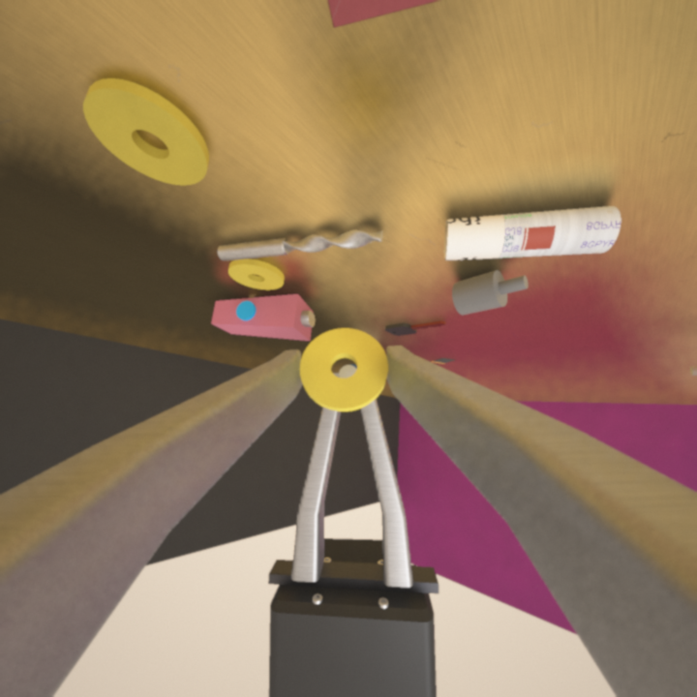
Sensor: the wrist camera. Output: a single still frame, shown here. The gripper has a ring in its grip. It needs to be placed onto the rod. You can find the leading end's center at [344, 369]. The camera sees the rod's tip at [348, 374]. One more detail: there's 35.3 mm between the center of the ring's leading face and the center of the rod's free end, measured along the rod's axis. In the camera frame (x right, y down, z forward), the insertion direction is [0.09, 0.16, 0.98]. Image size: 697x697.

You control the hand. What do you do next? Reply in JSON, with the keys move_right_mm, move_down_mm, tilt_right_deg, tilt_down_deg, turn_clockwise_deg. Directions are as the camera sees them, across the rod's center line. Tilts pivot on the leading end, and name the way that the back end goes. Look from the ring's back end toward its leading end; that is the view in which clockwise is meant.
{"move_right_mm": -1.4, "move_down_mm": -0.4, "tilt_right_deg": -3, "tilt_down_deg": 20, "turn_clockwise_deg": 0}
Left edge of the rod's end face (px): [339, 374]
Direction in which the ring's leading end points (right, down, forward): [0.04, 0.48, 0.88]
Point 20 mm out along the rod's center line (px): [344, 371]
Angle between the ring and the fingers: 41°
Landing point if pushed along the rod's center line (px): [351, 375]
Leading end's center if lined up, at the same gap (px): [341, 368]
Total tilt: 20°
